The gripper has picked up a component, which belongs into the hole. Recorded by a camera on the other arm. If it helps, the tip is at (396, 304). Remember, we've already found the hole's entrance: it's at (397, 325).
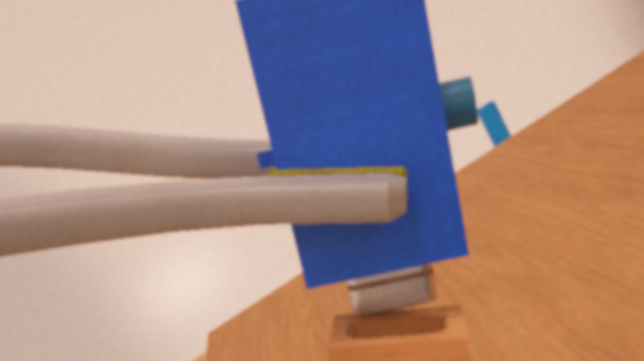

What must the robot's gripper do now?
Swing the component's back end 7° right and 7° to the near side, pivoting on its tip. Move the component 5 mm to the near side. Then slide it straight in.
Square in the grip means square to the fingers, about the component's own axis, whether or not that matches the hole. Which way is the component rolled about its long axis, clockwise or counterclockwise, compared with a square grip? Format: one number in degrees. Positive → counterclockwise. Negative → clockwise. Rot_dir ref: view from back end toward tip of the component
4
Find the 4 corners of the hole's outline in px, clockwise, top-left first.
(351, 319), (443, 311), (446, 331), (348, 339)
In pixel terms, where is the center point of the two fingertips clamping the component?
(408, 175)
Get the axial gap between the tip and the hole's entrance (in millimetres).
1
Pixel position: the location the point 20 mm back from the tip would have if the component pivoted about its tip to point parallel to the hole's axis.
(383, 161)
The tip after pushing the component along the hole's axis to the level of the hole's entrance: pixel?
(397, 314)
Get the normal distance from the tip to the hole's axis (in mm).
5
